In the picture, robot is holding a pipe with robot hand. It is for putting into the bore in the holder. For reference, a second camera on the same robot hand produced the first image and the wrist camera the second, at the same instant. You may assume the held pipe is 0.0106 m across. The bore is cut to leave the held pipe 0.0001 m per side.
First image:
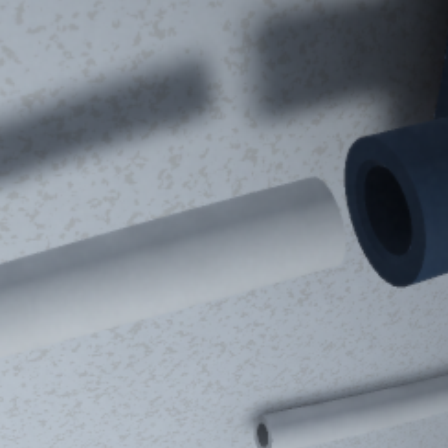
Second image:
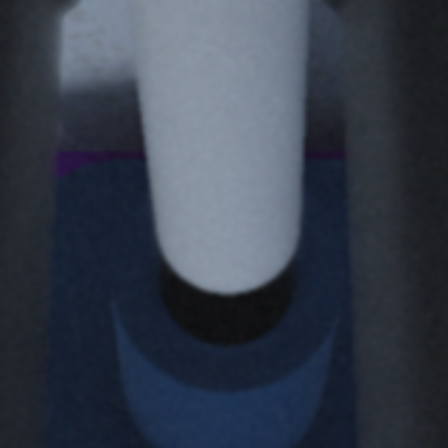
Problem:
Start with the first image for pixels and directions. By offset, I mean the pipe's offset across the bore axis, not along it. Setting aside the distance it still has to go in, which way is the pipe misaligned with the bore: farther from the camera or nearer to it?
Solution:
Farther

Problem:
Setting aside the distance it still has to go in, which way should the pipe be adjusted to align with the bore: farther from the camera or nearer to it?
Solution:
Nearer

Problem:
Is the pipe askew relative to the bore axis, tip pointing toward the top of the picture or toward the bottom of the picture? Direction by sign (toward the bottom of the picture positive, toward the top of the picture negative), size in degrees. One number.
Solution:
+1

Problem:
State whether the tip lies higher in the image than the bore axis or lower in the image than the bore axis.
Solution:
higher

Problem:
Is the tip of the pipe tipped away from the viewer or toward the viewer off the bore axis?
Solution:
toward

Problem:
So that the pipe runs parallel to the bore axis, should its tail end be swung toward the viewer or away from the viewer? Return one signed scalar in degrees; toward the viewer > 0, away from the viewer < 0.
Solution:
+3

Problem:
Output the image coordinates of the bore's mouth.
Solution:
(382, 212)

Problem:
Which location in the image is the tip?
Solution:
(324, 221)

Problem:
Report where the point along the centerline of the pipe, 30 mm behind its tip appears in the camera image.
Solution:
(97, 283)

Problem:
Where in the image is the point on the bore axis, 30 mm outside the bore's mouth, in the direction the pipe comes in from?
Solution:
(172, 272)

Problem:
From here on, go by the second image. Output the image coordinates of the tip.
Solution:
(228, 221)

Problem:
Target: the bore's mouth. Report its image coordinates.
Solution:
(226, 271)

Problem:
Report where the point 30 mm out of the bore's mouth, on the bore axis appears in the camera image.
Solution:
(231, 124)

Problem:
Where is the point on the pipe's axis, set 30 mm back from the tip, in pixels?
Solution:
(220, 37)

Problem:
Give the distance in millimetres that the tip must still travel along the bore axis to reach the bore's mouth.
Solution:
8.6 mm

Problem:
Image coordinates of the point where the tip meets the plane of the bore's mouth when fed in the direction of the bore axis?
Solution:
(227, 259)

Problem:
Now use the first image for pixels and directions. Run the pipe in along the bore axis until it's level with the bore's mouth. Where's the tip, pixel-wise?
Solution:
(378, 206)

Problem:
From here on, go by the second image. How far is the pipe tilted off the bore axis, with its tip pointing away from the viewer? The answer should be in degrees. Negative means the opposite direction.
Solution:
-2

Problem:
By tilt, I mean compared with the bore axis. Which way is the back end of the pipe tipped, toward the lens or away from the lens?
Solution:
Away from the lens
